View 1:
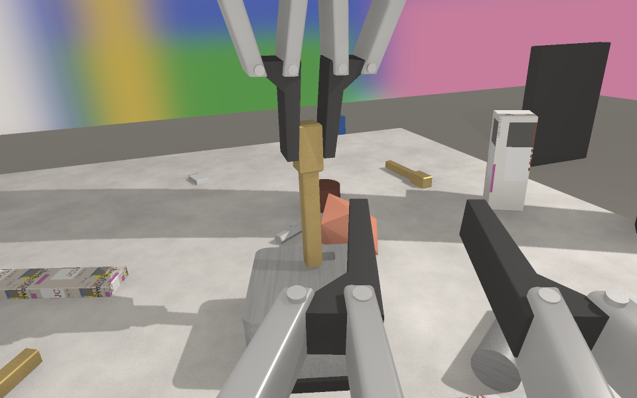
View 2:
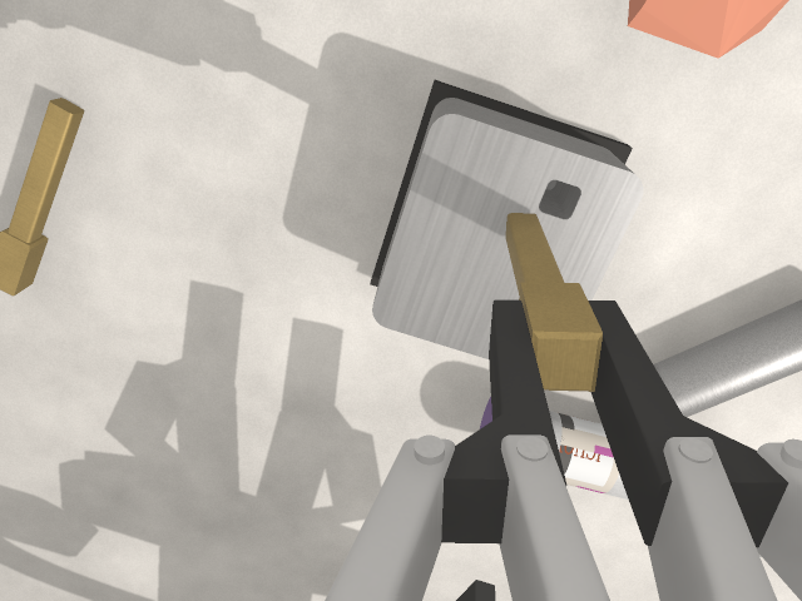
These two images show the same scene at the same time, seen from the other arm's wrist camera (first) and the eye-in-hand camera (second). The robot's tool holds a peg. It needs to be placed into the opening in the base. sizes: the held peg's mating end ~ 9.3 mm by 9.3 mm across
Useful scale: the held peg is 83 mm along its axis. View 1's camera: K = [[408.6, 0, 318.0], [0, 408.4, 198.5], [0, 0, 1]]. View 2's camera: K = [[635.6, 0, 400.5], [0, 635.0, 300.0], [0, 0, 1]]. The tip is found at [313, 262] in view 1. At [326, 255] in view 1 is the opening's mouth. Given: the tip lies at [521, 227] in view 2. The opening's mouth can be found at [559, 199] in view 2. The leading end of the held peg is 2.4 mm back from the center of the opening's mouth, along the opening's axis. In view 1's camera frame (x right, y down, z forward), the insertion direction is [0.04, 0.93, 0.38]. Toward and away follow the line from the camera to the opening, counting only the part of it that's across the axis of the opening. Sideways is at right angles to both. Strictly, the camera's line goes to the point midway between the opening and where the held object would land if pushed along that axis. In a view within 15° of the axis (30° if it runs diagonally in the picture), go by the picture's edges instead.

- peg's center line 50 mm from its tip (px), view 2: [542, 293]
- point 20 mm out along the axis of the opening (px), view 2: [571, 219]
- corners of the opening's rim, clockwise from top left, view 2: [550, 178], [583, 189], [569, 221], [537, 210]
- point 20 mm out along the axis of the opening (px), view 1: [325, 226]
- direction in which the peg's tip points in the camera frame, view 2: [0.07, -0.42, 0.91]
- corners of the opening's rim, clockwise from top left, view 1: [317, 252], [334, 251], [335, 259], [318, 260]
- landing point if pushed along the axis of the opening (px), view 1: [313, 266]
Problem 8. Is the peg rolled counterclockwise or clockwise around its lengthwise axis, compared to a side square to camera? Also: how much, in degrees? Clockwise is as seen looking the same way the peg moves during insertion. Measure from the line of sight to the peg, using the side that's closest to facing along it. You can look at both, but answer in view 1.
Unclear from this view: probably between 1 degree clockwise and 29 degrees counterclockwise. A closer look or another angle would help.
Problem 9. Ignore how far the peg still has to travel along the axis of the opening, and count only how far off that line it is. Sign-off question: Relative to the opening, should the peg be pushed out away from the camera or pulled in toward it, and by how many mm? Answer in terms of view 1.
Out away from the camera, 11.4 mm
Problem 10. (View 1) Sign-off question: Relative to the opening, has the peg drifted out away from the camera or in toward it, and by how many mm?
In toward the camera, 11.4 mm
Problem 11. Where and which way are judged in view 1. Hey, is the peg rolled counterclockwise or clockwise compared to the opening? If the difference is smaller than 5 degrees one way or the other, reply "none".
counterclockwise
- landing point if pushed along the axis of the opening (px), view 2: [520, 225]
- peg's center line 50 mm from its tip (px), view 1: [308, 182]
